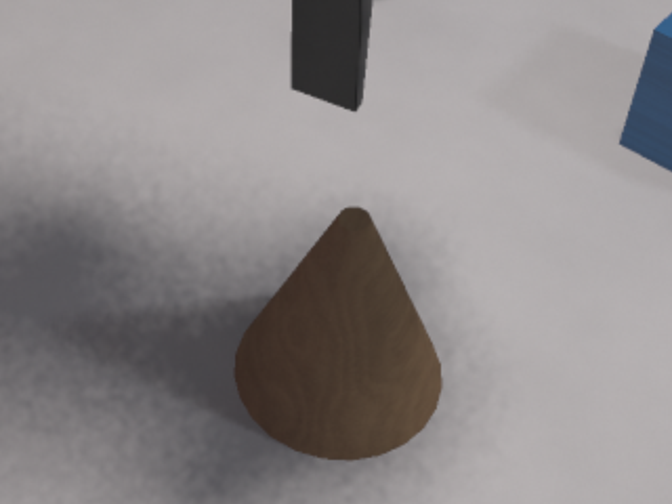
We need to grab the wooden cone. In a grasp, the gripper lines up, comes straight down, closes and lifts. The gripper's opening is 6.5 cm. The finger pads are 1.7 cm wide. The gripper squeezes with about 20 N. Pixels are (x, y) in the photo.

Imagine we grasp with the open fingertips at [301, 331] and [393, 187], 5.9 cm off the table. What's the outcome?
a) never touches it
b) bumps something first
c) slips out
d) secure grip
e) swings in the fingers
d
